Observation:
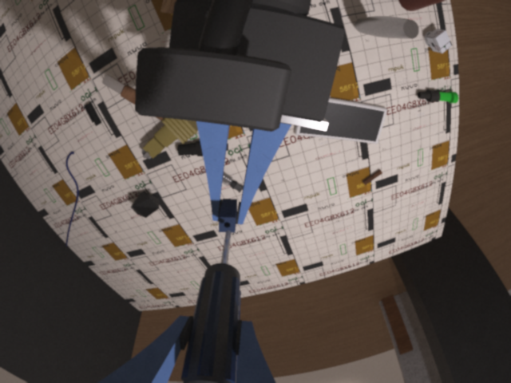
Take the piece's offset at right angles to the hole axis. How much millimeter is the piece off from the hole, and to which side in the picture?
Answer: 1.7 mm to the right
